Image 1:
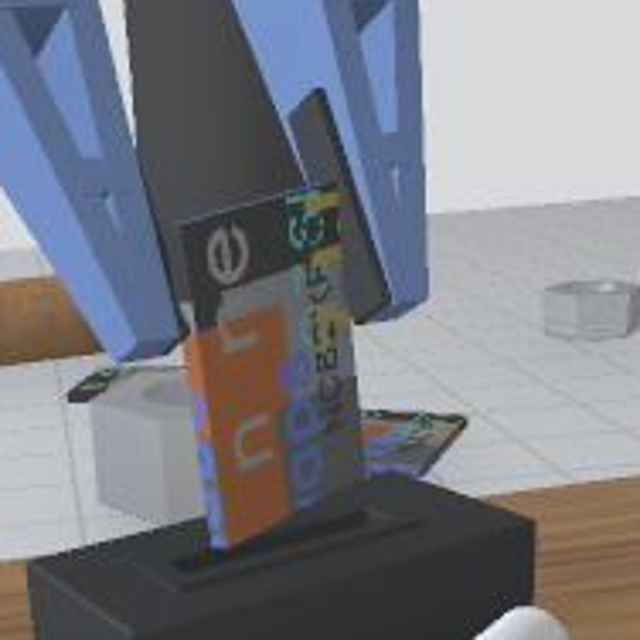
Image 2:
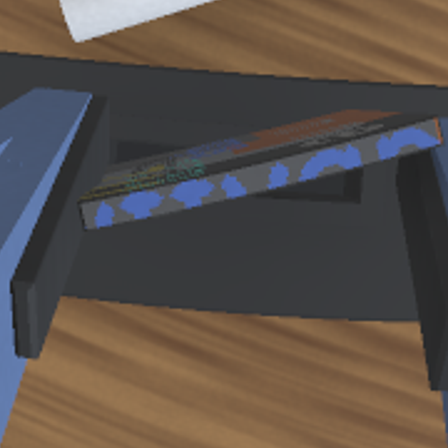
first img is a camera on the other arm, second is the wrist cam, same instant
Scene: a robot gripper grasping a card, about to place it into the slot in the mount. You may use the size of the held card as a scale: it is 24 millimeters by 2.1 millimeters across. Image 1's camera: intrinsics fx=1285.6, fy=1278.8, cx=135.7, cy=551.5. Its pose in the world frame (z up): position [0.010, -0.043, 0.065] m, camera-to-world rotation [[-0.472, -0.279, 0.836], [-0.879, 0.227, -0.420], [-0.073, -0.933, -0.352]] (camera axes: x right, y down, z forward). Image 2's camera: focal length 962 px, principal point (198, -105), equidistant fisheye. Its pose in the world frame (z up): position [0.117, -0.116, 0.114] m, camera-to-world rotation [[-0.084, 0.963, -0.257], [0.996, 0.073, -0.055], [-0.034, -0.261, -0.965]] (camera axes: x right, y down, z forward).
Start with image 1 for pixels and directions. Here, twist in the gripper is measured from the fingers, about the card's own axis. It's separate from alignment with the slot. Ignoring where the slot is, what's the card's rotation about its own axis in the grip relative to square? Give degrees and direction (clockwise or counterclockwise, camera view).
18° counterclockwise

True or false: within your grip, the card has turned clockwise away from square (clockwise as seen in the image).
False

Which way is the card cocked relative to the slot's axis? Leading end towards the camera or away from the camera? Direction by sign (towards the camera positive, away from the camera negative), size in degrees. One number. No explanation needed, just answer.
0

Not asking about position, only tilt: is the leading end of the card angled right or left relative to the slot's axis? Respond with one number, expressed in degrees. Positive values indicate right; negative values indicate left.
5

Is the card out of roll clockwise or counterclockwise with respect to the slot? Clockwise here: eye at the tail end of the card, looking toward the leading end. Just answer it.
counterclockwise

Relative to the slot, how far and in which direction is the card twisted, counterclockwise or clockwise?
It's twisted 18° counterclockwise.

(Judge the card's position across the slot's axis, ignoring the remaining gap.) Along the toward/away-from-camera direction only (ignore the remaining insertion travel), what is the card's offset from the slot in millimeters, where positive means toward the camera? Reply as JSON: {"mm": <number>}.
{"mm": 2}
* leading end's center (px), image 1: (293, 509)
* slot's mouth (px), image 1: (281, 538)
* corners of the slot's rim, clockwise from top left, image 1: (167, 560), (366, 508), (390, 517), (187, 572)
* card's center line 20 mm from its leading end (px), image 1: (270, 323)
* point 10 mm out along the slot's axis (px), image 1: (278, 449)
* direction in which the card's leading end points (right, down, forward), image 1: [0.16, 0.93, 0.34]
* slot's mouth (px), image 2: (230, 171)
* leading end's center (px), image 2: (230, 149)
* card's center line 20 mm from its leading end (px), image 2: (248, 163)
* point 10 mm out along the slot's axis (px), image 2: (230, 174)
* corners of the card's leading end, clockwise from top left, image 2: (106, 165), (347, 109), (352, 130), (111, 186)
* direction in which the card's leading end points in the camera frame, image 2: [-0.03, 0.21, 0.98]
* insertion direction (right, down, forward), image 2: [0.03, 0.26, 0.96]
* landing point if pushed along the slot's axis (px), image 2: (230, 149)
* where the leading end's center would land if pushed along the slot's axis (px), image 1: (294, 543)

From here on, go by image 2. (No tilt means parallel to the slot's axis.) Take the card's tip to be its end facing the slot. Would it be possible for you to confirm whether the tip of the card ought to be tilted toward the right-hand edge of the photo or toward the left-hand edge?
It ought to be tilted toward the right-hand edge.
